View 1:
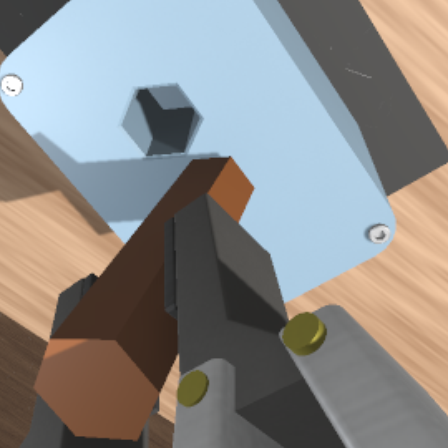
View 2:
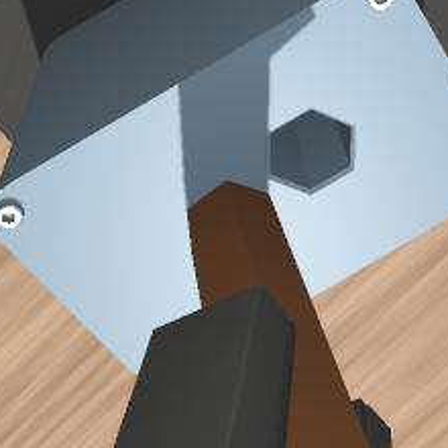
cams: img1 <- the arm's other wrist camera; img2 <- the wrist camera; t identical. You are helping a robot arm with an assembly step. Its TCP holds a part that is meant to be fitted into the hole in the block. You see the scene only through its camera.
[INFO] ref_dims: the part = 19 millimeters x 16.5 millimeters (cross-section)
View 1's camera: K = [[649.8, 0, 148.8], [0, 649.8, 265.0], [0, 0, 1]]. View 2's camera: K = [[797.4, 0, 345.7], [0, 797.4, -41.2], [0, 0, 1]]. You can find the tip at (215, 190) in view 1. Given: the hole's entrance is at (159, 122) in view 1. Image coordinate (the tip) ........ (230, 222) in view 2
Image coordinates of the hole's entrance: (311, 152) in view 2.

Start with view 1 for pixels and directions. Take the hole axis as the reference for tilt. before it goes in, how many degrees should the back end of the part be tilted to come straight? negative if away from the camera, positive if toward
-2°
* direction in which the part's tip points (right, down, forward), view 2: [-0.28, -0.20, 0.94]
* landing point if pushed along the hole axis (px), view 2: (229, 209)
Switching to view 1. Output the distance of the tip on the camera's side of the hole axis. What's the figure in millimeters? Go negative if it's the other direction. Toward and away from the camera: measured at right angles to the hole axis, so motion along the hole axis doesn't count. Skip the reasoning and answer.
-12
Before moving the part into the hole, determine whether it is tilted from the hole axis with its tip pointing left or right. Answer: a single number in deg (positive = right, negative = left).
+10
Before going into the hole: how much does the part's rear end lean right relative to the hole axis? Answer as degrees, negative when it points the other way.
-10
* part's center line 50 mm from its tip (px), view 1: (158, 285)
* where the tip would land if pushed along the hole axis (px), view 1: (216, 183)
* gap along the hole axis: 4 mm
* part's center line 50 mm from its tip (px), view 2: (281, 404)
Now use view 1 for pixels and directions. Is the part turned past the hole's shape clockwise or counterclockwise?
counterclockwise
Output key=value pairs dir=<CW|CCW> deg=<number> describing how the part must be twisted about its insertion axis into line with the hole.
dir=CW deg=3
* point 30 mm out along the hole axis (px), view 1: (141, 172)
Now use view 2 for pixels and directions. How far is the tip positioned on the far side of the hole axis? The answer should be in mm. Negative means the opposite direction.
+10
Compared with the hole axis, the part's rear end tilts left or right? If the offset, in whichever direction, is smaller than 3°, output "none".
right
